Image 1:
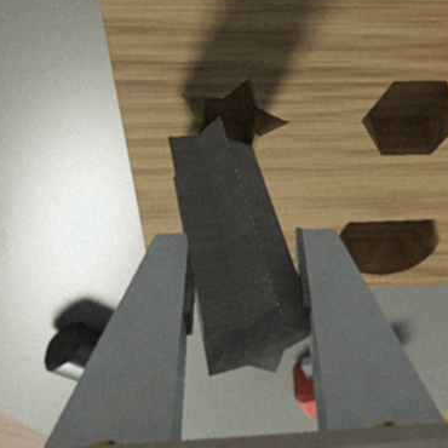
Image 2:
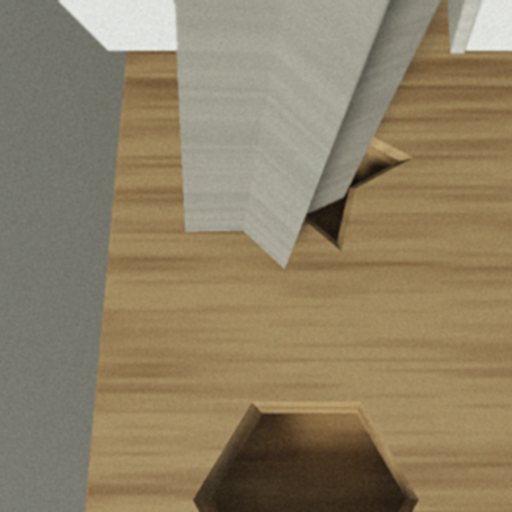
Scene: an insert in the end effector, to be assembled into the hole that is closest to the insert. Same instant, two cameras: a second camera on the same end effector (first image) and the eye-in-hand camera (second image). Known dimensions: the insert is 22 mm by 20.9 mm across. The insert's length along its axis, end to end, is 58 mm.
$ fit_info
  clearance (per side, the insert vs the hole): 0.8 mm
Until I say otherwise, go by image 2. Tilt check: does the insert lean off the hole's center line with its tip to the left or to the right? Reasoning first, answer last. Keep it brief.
Tip at x=259, y=189
30 mm back along its center line: x=289, y=43
If it were straight, that would be at x=225, y=42
The difference has a component of 63.3 px to the right
At about 11.11 px/mm, that's 63.3 / 11.11 = 5.7 mm
Its rear end leans asin(5.7 / 30) = 11° that way, so its tip points to the left
=> Left

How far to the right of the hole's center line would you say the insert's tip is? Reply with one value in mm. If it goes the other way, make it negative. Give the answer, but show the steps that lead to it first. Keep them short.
Tip at x=259, y=189, hole at x=308, y=157
Gap along the axis ≈ 3.6 mm
Pushed straight in, it lands at x=262, y=201
Its miss has a component of 52.1 px to the left
Scale that way ≈ 7.09 px/mm
Offset = 52.1 / 7.09 = 7.3 mm
=> -7.3

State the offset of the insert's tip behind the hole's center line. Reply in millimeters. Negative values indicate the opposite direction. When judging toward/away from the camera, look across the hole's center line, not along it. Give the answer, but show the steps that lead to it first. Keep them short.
Image 2: tip at x=259, y=189, hole at x=308, y=157
Image 1: tip at x=207, y=152, hole at x=232, y=122
Let g be the gap along the axis, d the offset away from image 2's camera, and s the offset to the right in image 2
s ≈ -7.3 mm
In image 2 it looks -3.8 mm out along the axis: 0.47 g + 0.88 d + 0.07 s = -3.8
In image 1 it looks 7.7 mm out along the axis: 0.6 g - 0.79 d - 0.14 s = 7.7
Solving: g = 3.6 mm, d = -5.7 mm
=> -5.7

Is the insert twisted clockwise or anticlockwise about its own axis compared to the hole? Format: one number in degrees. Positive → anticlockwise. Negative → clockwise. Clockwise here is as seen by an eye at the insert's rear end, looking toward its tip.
0
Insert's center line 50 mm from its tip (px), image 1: x=249, y=311
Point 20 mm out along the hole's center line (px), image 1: x=232, y=175
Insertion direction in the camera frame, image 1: [-0.09, -0.64, 0.76]
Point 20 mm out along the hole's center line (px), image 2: x=303, y=71
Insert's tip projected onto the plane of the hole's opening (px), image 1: x=208, y=143

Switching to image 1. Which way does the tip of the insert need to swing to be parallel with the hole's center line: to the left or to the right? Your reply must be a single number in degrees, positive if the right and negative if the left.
11

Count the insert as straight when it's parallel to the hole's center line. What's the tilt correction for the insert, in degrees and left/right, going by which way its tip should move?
11° right
